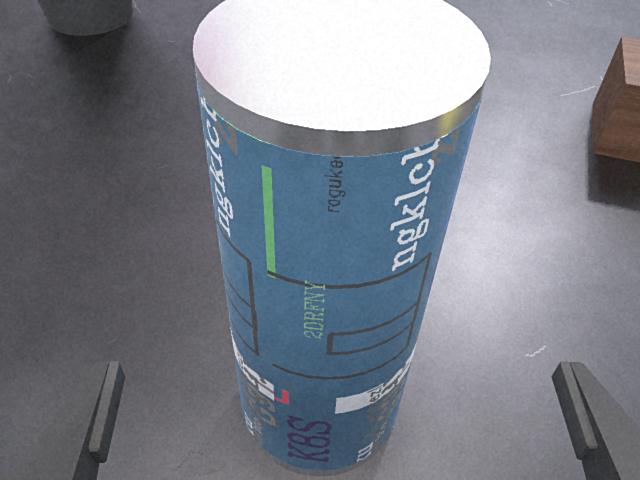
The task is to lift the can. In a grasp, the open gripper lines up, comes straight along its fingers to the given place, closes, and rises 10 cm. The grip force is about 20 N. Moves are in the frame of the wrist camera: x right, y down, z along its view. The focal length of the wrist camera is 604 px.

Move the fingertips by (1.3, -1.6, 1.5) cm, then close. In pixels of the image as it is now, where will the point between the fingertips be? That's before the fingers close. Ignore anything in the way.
(391, 294)

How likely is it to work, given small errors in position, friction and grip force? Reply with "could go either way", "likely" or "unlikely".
could go either way
